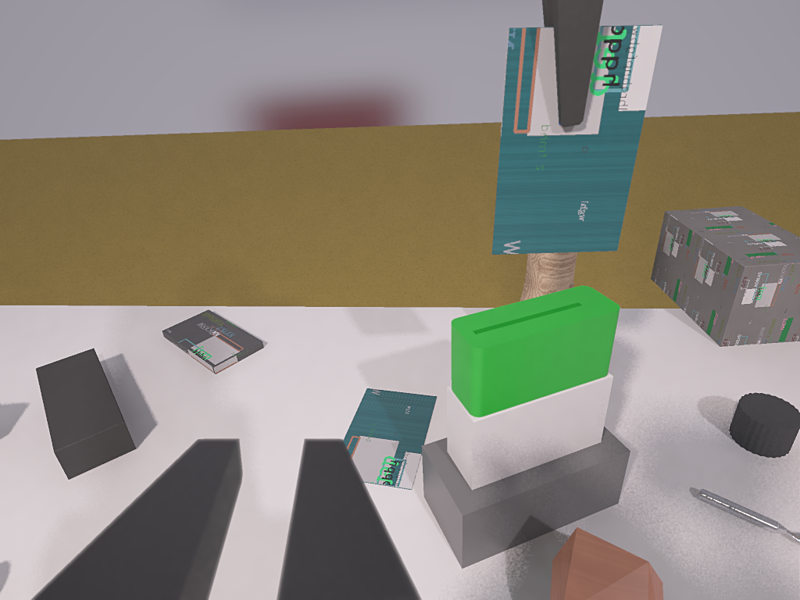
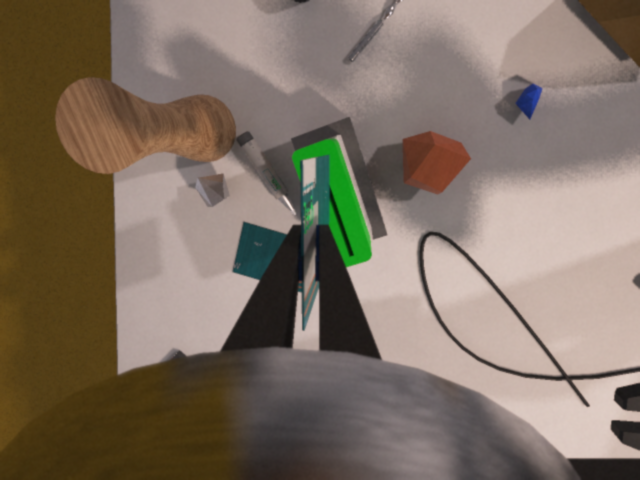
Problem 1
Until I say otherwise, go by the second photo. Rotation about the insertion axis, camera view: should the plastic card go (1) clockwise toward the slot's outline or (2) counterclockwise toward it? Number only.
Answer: 2
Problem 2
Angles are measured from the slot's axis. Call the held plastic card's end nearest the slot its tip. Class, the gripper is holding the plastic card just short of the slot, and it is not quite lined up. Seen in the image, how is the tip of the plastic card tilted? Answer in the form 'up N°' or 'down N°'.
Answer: down 2°
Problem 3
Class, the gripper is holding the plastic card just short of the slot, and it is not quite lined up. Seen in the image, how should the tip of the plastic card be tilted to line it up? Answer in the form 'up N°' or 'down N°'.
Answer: up 2°
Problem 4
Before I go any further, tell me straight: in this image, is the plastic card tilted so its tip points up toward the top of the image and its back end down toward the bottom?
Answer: No
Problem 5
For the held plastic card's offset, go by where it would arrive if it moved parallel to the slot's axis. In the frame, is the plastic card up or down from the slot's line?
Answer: It's up from the line in the frame.
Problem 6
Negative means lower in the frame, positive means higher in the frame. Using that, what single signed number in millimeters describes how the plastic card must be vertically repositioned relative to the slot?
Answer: -9 mm
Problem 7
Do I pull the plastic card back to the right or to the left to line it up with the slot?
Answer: right
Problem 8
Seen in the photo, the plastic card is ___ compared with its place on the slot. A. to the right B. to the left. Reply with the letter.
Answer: B
